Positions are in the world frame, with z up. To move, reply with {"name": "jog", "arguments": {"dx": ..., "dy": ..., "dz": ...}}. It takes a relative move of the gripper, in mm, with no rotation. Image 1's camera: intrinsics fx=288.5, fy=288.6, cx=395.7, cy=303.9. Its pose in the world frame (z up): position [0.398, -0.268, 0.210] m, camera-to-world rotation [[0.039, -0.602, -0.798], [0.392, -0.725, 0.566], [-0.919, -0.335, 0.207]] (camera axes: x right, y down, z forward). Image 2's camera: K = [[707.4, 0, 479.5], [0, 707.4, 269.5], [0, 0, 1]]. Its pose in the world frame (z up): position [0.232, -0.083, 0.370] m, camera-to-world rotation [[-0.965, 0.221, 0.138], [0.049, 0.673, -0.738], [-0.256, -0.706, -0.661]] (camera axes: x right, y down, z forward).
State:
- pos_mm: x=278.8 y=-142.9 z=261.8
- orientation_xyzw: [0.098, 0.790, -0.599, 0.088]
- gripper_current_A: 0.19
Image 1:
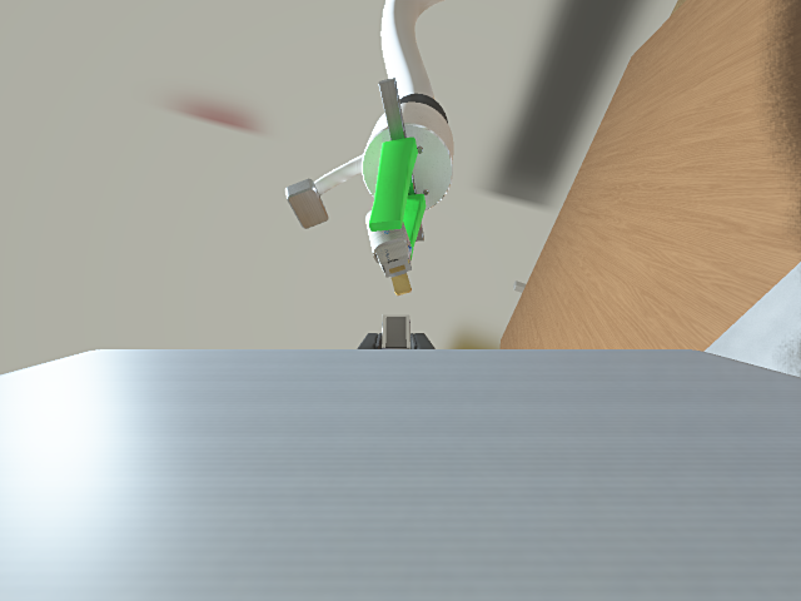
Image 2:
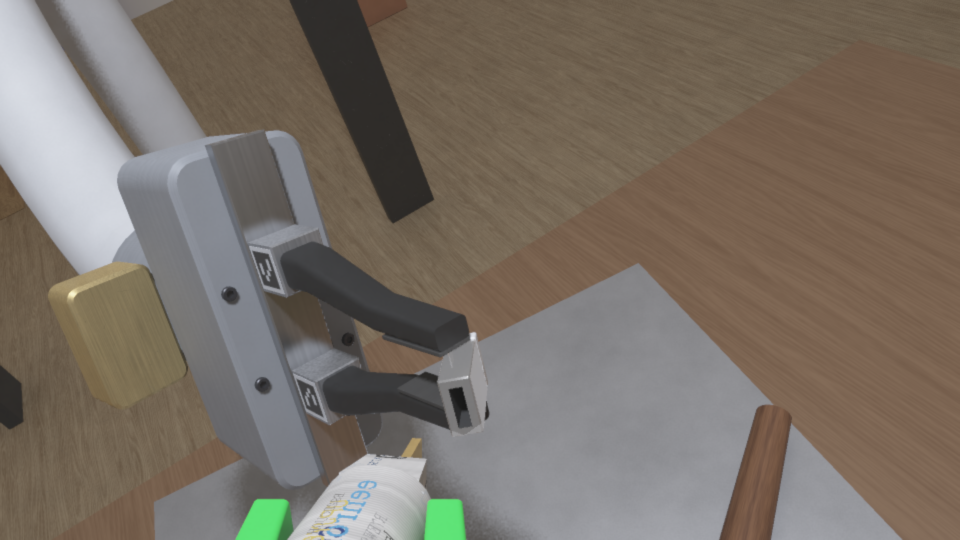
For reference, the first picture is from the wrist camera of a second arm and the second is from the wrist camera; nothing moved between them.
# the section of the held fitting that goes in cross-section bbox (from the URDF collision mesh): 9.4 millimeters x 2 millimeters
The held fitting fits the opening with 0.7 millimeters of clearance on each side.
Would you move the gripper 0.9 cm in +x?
{"name": "jog", "arguments": {"dx": 9.0, "dy": 0.0, "dz": 0.0}}
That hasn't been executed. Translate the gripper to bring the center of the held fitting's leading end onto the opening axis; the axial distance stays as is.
{"name": "jog", "arguments": {"dx": -9.9, "dy": -1.5, "dz": 3.6}}
